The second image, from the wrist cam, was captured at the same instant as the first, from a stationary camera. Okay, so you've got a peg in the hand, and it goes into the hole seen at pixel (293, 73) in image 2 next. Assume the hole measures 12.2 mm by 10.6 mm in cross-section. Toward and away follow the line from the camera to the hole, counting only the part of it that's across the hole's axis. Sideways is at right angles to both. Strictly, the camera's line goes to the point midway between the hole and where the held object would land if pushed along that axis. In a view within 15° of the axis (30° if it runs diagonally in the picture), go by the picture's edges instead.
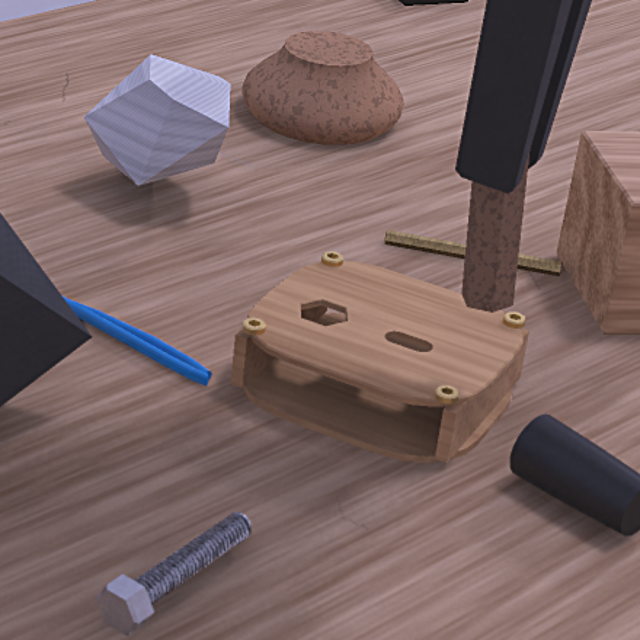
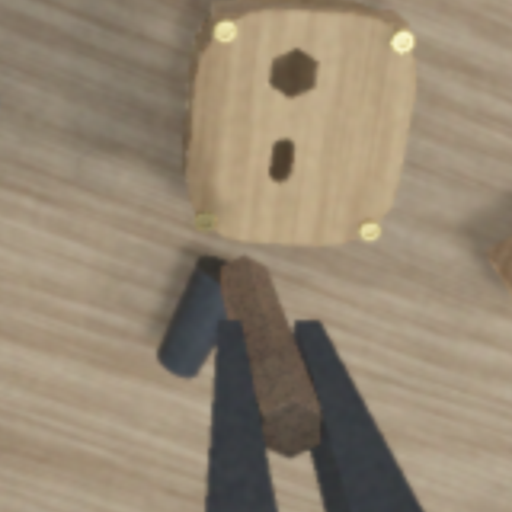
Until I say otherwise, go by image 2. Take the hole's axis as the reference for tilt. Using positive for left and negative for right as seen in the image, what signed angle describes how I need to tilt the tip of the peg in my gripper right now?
-2°
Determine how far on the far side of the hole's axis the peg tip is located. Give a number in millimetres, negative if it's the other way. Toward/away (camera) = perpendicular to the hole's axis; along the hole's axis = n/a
33
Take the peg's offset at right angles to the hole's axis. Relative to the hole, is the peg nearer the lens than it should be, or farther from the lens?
Farther
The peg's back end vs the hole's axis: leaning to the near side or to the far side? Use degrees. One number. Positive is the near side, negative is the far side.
4
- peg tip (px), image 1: (487, 300)
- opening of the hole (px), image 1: (323, 312)
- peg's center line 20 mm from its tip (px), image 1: (495, 213)
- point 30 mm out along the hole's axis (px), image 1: (339, 193)
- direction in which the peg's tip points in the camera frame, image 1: [-0.03, 0.84, 0.55]
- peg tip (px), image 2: (243, 277)
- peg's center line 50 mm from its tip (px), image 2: (283, 406)
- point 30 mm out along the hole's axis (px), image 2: (320, 119)
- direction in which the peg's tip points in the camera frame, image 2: [-0.01, -0.27, 0.96]
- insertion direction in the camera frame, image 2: [-0.01, -0.35, 0.94]
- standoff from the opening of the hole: 22 mm
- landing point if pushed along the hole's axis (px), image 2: (231, 232)
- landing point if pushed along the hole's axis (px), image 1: (470, 388)
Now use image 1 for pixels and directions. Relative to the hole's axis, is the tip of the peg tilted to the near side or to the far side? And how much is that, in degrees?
near side, 2°
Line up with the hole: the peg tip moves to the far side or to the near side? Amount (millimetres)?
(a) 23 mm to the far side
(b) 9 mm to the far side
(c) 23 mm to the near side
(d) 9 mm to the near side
a
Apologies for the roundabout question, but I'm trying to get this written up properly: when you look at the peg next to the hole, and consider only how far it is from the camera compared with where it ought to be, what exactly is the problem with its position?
It's too close to the camera
